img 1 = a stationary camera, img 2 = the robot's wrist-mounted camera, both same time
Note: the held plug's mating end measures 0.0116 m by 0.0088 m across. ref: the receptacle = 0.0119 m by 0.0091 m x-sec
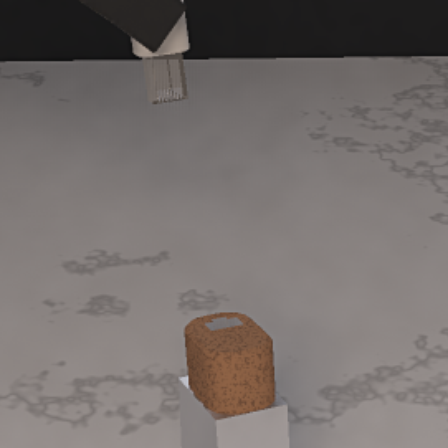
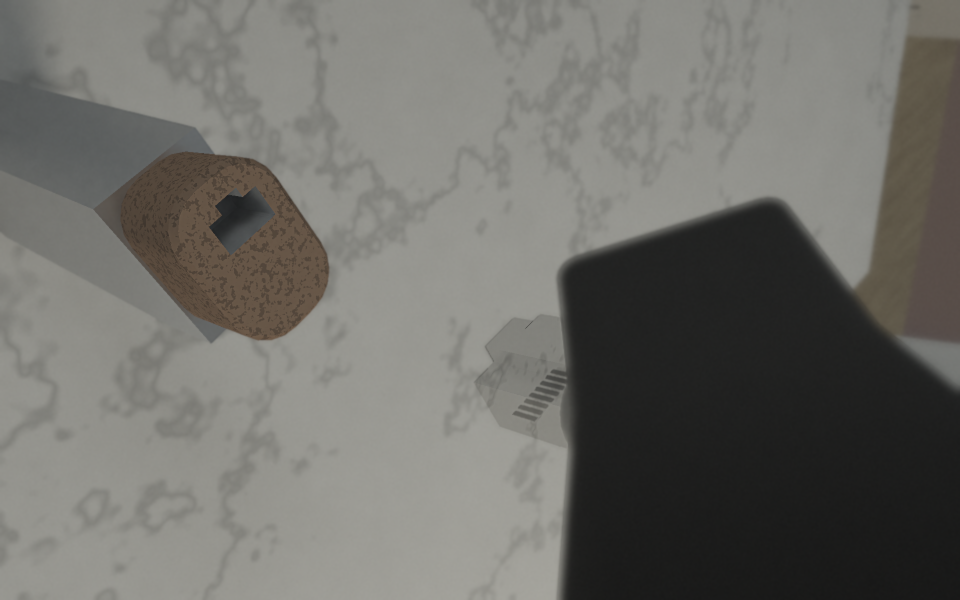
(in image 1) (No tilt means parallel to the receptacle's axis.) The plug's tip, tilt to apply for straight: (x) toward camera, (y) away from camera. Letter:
y
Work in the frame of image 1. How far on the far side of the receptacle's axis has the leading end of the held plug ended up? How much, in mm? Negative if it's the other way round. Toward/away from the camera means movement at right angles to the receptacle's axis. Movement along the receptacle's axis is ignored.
-4
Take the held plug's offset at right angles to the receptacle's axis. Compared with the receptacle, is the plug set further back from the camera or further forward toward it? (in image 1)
Further forward
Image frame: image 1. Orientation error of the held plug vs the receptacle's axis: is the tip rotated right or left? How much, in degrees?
right, 3.3°
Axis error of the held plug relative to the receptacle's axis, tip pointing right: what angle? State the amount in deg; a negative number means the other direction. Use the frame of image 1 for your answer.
3.3
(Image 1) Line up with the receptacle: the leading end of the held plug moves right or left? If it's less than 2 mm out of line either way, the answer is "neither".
right
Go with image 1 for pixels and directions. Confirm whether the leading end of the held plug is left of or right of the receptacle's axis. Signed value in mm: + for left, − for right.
13
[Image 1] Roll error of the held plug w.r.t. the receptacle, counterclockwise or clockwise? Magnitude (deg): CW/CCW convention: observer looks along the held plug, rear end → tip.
clockwise, 4.9°
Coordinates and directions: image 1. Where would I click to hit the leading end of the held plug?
(168, 100)
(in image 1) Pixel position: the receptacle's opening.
(224, 323)
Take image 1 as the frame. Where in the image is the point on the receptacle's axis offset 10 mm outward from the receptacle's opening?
(222, 297)
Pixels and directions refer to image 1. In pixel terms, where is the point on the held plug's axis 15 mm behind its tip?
(161, 52)
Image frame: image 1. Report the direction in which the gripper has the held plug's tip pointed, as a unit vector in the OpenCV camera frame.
[0.10, 0.91, 0.41]
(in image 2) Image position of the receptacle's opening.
(243, 220)
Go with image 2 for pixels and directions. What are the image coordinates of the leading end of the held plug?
(518, 369)
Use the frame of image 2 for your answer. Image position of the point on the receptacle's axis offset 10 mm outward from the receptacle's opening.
(271, 226)
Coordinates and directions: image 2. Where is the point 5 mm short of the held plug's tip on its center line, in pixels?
(550, 376)
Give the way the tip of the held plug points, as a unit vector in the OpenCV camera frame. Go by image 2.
[-0.64, -0.10, 0.76]
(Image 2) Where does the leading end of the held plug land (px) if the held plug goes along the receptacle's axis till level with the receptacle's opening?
(189, 267)
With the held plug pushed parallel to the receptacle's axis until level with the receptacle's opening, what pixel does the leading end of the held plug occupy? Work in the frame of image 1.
(187, 331)
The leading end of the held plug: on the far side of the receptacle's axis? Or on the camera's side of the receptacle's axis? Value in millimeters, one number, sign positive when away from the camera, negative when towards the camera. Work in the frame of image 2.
-8
